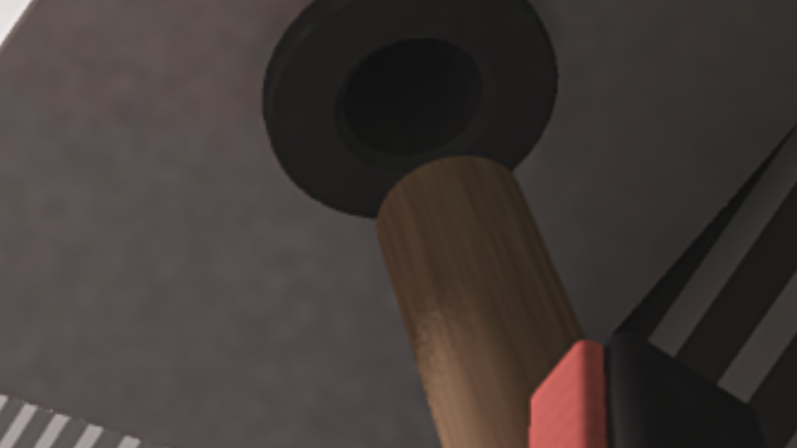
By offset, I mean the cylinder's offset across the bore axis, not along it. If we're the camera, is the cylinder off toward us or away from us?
away from us
